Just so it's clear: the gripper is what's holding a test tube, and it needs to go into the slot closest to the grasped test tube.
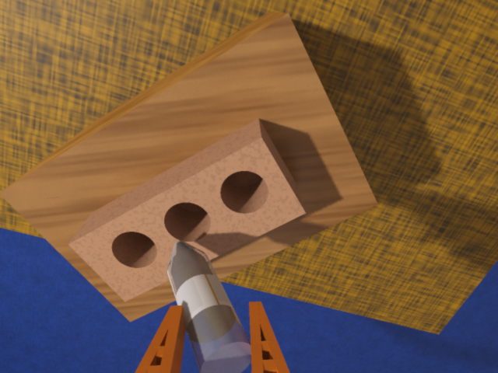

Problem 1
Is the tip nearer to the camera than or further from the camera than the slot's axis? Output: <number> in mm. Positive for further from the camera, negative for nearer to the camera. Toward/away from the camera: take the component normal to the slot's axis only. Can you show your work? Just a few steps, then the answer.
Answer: Tip at (179, 244), slot at (187, 222)
Gap along the axis ≈ 8.0 mm
Pushed straight in, it lands at (181, 234)
Its miss has a component of 12.7 px further from the camera
Scale that way ≈ 1.78 px/mm
Offset = 12.7 / 1.78 = 7.1 mm
Answer: +7.1

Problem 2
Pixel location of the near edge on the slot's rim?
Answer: (192, 203)

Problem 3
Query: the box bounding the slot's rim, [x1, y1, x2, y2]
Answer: [164, 202, 210, 241]

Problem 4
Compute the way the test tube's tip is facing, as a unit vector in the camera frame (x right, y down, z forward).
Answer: [-0.40, -0.47, 0.79]

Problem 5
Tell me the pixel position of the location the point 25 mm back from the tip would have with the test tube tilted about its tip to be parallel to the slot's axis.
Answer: (169, 281)

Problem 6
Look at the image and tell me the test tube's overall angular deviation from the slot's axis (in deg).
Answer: 22
